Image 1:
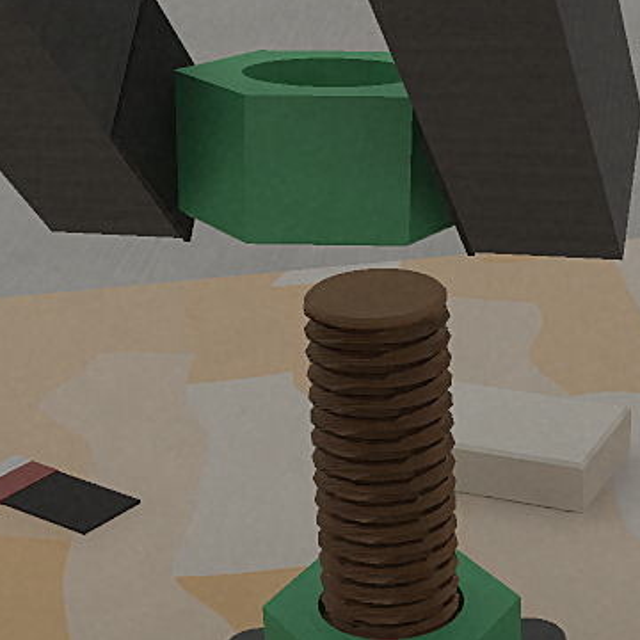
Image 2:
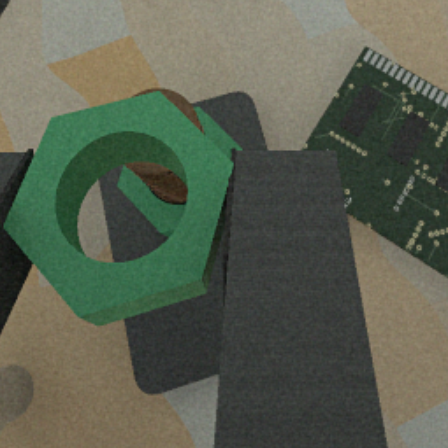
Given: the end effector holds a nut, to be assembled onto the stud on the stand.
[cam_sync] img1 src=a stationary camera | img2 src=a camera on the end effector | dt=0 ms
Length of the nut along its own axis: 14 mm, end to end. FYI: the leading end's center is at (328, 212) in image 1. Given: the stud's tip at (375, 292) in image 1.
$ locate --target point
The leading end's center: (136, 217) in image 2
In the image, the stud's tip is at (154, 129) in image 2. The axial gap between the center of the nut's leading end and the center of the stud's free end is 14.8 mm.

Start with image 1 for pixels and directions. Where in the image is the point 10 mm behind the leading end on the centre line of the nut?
(330, 109)

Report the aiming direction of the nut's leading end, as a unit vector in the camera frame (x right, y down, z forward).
[-0.01, 0.95, 0.31]

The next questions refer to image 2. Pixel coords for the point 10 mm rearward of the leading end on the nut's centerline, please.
(126, 200)

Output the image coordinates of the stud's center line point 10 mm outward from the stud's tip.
(145, 115)

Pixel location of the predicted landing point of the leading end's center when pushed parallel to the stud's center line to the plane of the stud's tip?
(152, 227)

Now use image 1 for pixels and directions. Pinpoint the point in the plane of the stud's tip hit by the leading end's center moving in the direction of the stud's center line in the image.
(337, 353)

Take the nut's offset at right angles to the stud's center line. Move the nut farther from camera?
Yes

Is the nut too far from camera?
No

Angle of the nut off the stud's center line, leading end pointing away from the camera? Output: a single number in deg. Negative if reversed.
-5.7

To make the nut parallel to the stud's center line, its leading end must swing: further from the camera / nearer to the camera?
Further

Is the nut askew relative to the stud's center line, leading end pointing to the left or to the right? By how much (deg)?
Left, 4.0 deg

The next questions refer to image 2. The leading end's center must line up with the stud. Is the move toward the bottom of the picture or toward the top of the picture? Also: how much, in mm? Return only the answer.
Up, 17 mm

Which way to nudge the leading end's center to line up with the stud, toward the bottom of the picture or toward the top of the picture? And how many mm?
Up, 17 mm

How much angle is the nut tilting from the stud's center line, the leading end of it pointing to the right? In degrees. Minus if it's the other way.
-2.1

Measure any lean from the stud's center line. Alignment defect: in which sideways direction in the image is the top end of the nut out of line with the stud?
Right
